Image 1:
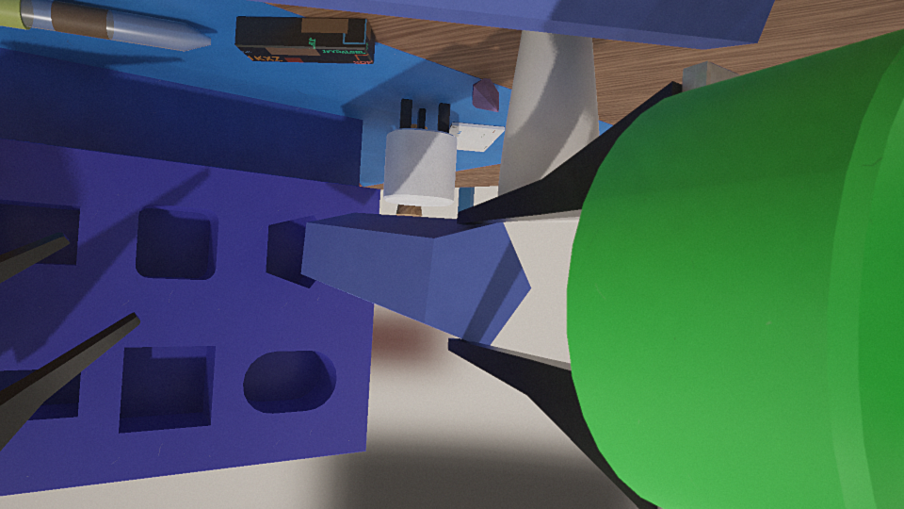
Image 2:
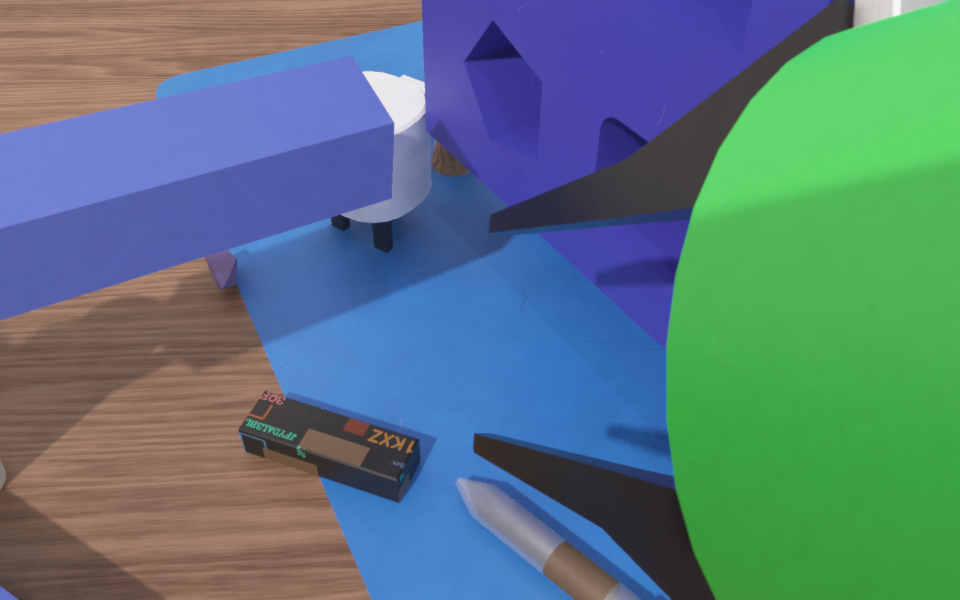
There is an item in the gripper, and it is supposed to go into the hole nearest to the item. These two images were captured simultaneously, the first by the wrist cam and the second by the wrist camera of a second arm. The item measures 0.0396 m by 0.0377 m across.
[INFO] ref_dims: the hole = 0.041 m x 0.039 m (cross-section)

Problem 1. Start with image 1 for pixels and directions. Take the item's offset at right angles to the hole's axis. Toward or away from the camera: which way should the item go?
Toward the camera
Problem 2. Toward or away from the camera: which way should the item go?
Toward the camera
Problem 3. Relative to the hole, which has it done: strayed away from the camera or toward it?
away
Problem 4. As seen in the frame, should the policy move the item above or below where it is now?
Above
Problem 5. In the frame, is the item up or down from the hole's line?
It's down from the line in the frame.
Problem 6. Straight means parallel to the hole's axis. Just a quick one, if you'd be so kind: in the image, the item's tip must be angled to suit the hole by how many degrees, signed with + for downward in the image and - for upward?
+5°
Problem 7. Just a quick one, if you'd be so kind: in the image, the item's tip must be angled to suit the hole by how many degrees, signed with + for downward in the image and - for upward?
+5°
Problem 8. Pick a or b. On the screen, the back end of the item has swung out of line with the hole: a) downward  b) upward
a
